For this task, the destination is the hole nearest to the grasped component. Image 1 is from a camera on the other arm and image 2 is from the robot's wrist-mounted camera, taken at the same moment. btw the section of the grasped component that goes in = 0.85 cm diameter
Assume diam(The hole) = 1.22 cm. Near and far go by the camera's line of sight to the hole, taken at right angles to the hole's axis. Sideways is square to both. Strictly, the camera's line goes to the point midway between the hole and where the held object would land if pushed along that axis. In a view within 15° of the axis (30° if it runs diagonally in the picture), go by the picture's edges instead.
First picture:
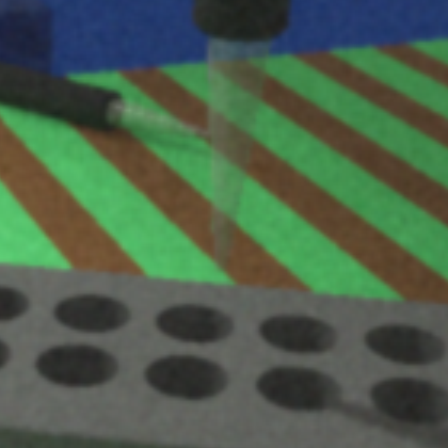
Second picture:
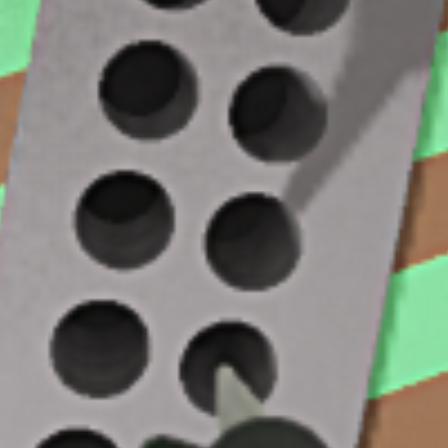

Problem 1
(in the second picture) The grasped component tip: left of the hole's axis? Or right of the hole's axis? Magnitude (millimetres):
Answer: 0.7 mm left
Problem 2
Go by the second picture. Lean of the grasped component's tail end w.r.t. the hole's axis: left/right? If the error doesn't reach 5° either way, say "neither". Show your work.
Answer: Tip at (224, 373)
20 mm back along its center line: (245, 430)
If it were straight, that would be at (245, 430)
The difference has a component of 0.0 px right
At about 10.49 px/mm, that's 0.0 / 10.49 = 0.0 mm
Its tail end leans asin(0.0 / 20) = 0° that way
So: neither
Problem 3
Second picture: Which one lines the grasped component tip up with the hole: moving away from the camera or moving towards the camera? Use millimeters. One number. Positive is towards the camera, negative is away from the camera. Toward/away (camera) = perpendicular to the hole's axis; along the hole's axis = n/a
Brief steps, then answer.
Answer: The second picture: tip at (224, 373), hole at (229, 369)
The first picture: tip at (220, 269), hole at (187, 376)
Let g be the gap along the axis, d the offset away from the second picture's camera, and s the offset to the right in the second picture
s ≈ -0.7 mm
In the second picture it looks 0.2 mm out along the axis: 0.28 g + 0.96 d + 0.01 s = 0.2
In the first picture it looks 15.3 mm out along the axis: 0.86 g - 0.25 d - 0.45 s = 15.3
Solving: g = 16.1 mm, d = -4.5 mm
So: -4.5
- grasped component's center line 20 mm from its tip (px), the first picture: (231, 136)
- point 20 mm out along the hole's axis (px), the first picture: (196, 250)
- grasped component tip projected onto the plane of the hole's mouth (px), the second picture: (211, 337)
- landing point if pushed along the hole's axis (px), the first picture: (213, 368)
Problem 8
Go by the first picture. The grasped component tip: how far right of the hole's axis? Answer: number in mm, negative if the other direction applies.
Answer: +3.6
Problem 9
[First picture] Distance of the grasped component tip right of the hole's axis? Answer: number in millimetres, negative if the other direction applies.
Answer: +3.6
